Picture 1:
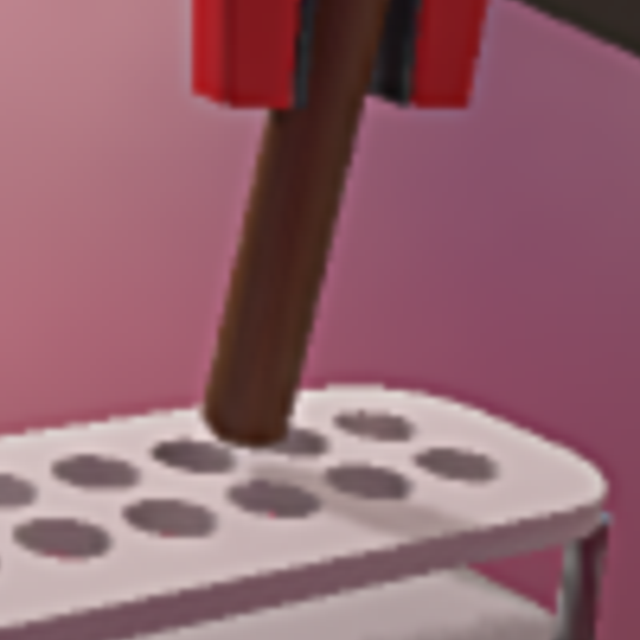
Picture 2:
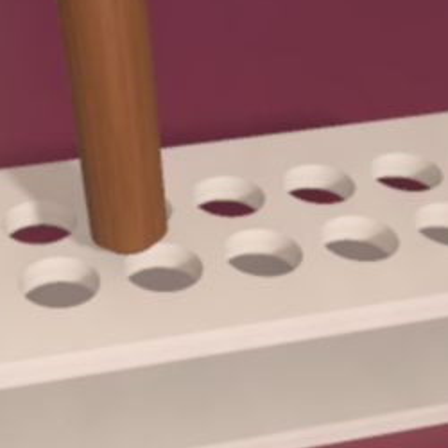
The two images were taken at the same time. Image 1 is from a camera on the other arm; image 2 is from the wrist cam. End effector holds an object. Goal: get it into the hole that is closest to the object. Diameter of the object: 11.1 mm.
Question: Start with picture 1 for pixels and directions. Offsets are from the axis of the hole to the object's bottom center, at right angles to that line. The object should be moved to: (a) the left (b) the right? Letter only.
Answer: a
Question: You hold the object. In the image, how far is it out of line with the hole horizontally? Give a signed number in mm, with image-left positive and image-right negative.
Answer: -5.3 mm
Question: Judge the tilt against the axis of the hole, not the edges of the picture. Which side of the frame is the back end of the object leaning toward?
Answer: Right
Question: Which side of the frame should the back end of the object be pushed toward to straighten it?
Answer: Left
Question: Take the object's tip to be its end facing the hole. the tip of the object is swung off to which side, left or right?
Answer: left
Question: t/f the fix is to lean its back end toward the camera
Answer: true
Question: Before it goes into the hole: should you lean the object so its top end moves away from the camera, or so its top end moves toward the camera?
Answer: toward
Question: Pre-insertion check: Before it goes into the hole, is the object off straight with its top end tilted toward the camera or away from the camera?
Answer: Its top end is tilted 2° away from the camera.
